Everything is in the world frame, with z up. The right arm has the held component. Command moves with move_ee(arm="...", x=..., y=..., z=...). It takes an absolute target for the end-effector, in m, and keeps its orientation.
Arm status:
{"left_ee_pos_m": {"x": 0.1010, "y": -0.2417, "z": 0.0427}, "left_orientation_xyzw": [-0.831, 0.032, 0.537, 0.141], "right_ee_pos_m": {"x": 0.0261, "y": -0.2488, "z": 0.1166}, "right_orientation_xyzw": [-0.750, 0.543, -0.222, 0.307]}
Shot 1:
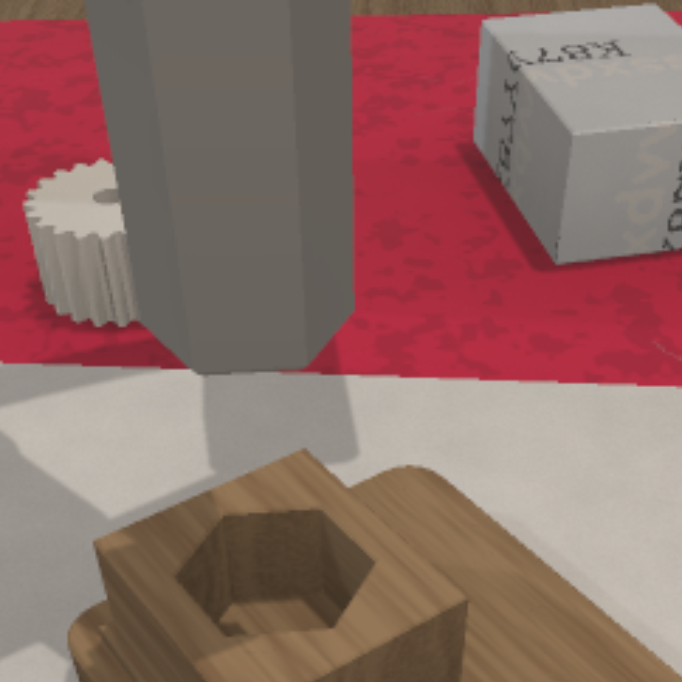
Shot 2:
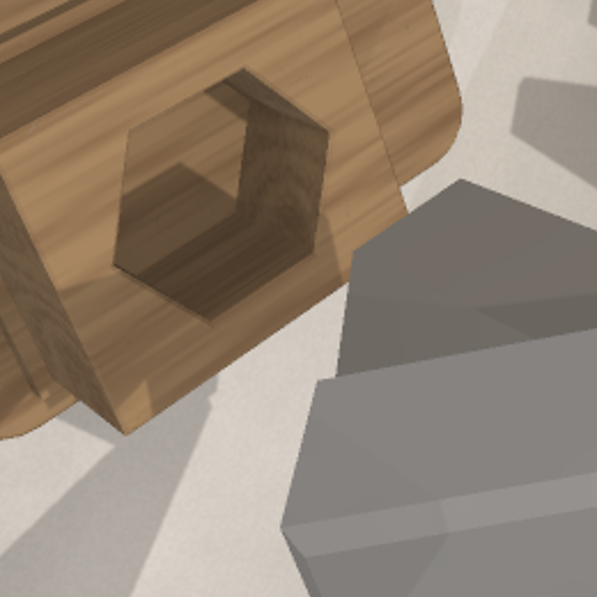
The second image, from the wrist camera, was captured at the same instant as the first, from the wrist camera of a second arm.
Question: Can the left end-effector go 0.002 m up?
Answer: move_ee(arm="left", x=0.1010, y=-0.2417, z=0.0447)
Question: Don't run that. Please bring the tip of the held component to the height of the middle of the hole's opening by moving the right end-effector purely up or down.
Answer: move_ee(arm="right", x=0.0261, y=-0.2488, z=0.0774)
